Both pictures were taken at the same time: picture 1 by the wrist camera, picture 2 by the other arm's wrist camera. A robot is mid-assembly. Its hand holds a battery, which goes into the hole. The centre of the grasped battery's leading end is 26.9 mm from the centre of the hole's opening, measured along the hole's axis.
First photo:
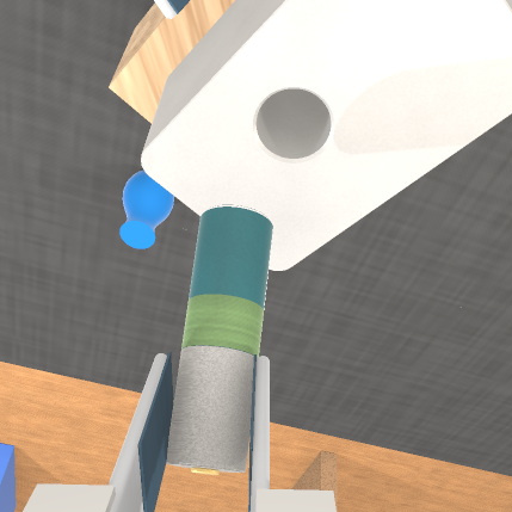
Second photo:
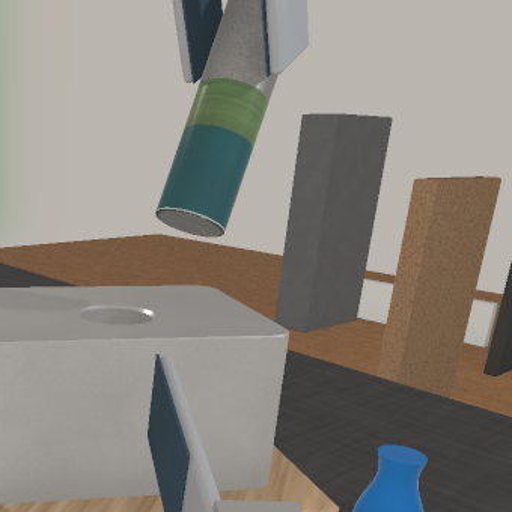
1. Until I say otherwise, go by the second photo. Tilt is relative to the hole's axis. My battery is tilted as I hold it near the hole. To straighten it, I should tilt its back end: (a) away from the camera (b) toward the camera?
b

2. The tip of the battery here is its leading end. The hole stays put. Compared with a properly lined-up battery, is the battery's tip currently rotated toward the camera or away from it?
The tip is rotated 22° toward the camera.

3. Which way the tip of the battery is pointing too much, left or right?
It points too much to the left.

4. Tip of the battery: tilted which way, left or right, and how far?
15° to the left

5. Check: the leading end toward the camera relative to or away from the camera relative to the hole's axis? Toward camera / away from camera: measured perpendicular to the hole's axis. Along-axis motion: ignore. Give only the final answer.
Away

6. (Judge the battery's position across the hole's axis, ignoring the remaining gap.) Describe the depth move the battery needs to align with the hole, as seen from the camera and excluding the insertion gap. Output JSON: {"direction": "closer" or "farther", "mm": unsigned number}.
{"direction": "closer", "mm": 5.5}
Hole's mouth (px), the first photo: [293, 127]
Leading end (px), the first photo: [237, 221]
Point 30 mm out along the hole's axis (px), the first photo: [289, 188]
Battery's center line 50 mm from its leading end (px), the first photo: [215, 393]
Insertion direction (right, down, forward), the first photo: [0.06, -0.78, 0.62]
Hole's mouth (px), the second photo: [116, 314]
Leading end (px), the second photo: [189, 224]
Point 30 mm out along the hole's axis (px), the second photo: [121, 213]
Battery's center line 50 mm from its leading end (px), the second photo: [243, 64]
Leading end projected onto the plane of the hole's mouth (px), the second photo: [181, 313]
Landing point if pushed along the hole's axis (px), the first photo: [244, 167]

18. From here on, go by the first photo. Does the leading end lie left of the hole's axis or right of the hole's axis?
Left

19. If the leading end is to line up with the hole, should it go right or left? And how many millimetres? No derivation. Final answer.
Right, 13.4 mm
